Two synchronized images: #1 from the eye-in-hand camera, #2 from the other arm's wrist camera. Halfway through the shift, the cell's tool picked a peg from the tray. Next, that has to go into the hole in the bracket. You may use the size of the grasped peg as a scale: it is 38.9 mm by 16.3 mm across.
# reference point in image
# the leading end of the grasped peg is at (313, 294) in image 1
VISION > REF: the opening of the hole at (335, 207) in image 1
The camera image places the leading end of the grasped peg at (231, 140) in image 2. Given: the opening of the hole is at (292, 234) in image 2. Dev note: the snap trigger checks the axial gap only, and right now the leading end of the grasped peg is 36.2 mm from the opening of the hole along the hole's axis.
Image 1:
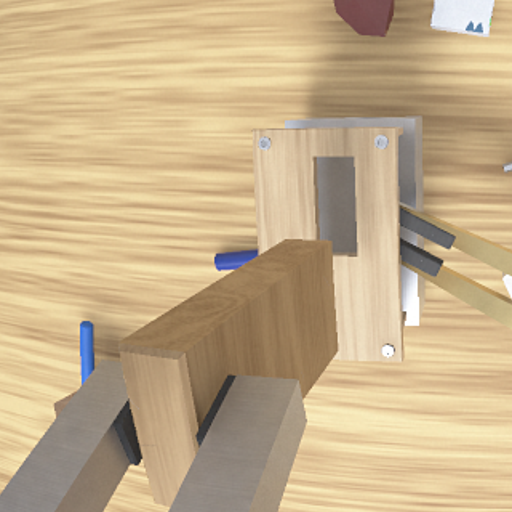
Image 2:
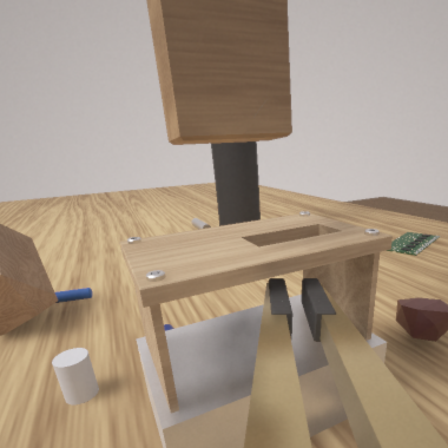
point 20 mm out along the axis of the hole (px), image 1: (322, 216)
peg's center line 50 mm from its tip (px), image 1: (254, 351)
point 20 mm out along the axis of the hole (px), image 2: (291, 183)
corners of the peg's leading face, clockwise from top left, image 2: (173, 145), (183, 141), (287, 136), (268, 140)
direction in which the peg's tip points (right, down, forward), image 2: [0.08, 0.94, 0.34]
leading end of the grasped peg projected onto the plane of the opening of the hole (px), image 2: (238, 243)
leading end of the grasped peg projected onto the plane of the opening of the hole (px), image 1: (337, 266)
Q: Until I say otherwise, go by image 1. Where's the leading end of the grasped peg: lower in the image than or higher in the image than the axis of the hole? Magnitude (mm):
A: lower, 24 mm
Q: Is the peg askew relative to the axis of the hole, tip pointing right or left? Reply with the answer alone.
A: right
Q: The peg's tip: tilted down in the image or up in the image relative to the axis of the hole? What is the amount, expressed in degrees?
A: up, 0.1°
